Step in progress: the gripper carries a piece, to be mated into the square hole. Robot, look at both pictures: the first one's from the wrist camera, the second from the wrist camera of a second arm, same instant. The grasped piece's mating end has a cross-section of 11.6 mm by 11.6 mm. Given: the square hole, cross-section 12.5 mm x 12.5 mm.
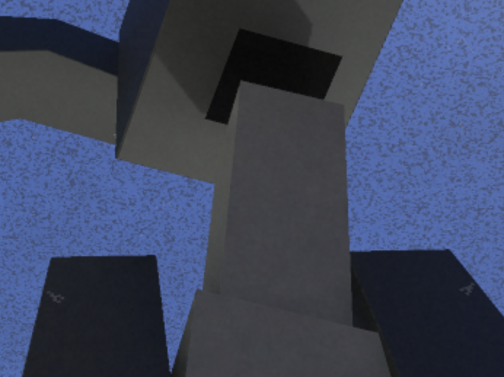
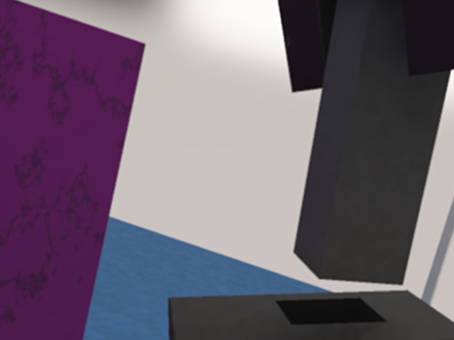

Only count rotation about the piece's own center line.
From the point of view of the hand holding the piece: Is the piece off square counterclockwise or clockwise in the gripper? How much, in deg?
clockwise, 10°
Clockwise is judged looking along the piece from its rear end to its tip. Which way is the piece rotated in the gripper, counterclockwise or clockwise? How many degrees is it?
clockwise, 10°
